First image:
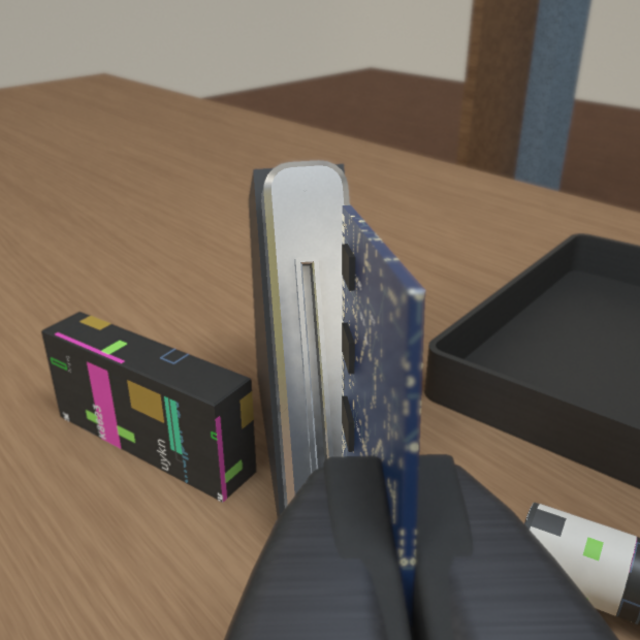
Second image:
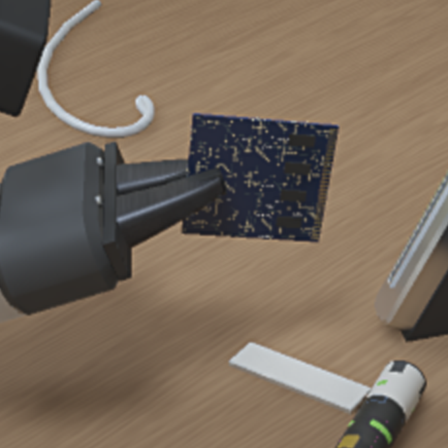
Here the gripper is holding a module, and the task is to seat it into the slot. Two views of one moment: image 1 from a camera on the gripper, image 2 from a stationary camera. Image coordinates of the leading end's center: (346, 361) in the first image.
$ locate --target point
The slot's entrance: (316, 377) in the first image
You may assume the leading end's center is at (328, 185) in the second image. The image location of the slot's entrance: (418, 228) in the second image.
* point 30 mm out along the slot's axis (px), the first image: (333, 384)
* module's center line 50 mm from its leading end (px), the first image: (386, 494)
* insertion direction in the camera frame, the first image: [-0.06, 0.02, 1.00]
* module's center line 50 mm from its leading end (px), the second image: (219, 177)
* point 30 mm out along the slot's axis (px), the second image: (364, 210)
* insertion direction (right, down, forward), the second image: [0.87, 0.24, 0.43]
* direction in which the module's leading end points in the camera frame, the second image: [0.98, 0.04, 0.20]
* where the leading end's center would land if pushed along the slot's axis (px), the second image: (424, 218)
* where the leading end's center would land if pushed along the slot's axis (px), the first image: (312, 355)
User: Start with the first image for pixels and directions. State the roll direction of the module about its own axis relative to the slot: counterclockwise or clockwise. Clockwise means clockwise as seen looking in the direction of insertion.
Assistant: clockwise
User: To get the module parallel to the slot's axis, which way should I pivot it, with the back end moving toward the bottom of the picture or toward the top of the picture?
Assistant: up
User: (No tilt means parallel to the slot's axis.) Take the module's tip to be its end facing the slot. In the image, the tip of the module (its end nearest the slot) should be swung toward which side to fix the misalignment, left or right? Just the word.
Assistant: left
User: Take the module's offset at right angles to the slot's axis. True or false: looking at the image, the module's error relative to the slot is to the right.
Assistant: False
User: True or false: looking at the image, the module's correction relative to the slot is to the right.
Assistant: True
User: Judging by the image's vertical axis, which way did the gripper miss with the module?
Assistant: Up
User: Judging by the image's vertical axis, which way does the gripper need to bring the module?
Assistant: Down
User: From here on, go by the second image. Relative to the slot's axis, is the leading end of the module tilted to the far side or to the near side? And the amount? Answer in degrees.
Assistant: near side, 11.7°
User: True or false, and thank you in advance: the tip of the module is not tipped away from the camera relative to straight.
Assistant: True
